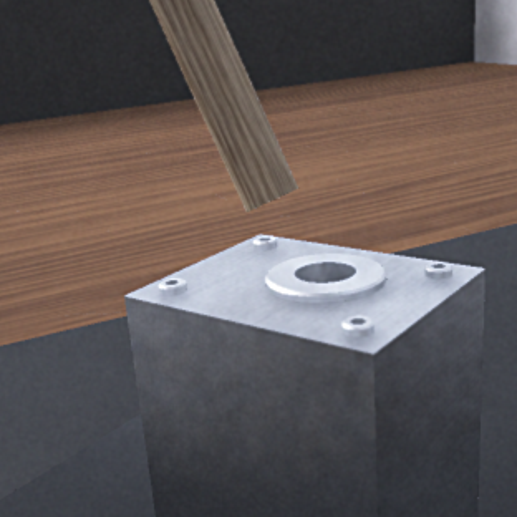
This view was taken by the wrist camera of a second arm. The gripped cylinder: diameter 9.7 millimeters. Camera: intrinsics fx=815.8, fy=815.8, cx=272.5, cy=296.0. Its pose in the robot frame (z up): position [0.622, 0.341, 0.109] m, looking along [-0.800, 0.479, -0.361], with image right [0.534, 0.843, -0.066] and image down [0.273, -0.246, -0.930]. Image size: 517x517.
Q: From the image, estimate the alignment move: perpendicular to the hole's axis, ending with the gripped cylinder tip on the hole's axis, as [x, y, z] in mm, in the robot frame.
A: [13.5, 0.7, 0.0]
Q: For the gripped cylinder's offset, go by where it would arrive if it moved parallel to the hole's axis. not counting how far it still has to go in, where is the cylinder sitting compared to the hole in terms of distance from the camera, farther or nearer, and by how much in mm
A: farther, 11 mm
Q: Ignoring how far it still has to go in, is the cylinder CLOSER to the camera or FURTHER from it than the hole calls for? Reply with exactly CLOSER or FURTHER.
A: FURTHER
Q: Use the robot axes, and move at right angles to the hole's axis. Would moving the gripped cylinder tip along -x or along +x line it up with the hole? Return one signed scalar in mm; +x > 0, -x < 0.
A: 13
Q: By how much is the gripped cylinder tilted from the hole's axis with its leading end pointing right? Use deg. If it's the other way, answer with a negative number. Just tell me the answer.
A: 21
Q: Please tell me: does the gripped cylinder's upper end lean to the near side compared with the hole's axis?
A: no
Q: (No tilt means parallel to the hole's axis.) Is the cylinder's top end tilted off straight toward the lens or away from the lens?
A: Away from the lens, 14 degrees.
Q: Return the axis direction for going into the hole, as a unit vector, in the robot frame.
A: [0.00, 0.00, -1.00]
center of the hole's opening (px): (325, 272)
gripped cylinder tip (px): (272, 200)
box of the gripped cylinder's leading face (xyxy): [246, 188, 298, 212]
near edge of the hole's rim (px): (326, 283)
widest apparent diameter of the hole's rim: 62 px
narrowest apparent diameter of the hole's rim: 21 px
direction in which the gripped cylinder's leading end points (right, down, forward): [0.42, 0.90, 0.10]
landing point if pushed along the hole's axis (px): (276, 253)
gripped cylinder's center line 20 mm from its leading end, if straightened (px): (264, 78)
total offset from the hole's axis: 14 mm
